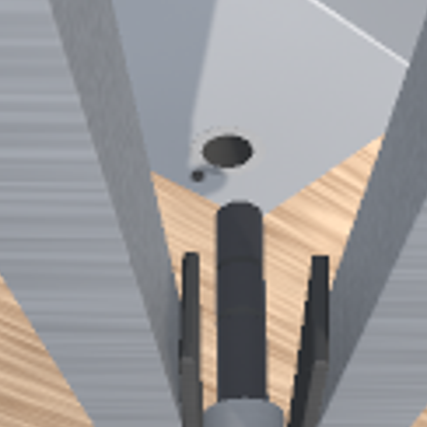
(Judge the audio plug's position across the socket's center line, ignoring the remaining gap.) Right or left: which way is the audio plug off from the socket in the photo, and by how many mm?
Right, 1.3 mm
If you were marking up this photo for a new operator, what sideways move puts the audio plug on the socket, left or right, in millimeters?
Left, 1.3 mm
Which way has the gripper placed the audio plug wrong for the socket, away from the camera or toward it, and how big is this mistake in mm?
Away from the camera, 2.7 mm.
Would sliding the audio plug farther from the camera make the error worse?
Yes
